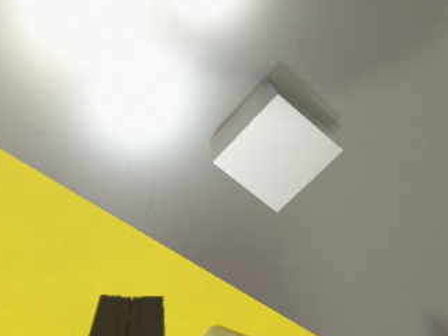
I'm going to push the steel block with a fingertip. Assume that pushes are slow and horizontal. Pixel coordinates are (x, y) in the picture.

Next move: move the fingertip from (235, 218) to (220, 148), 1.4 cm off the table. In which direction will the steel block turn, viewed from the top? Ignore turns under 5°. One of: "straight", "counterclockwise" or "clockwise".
clockwise
